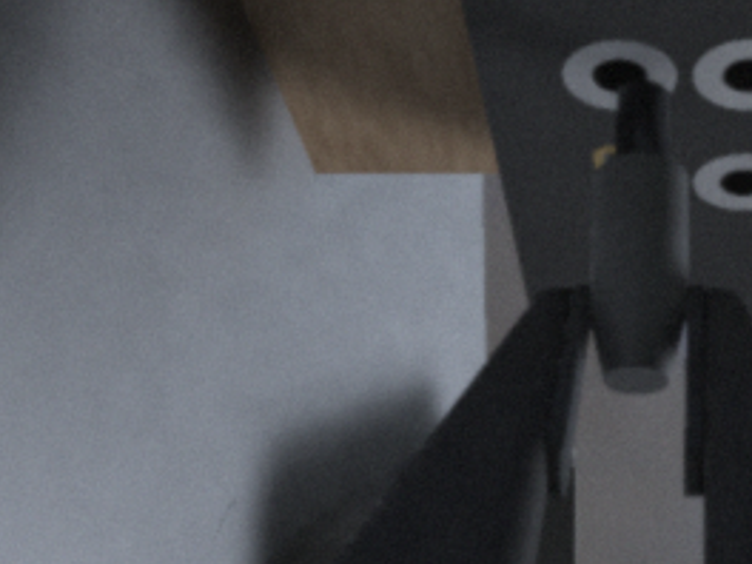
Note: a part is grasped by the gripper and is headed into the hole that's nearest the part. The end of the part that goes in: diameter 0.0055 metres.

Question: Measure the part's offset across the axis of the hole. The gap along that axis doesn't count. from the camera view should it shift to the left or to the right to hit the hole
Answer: to the left
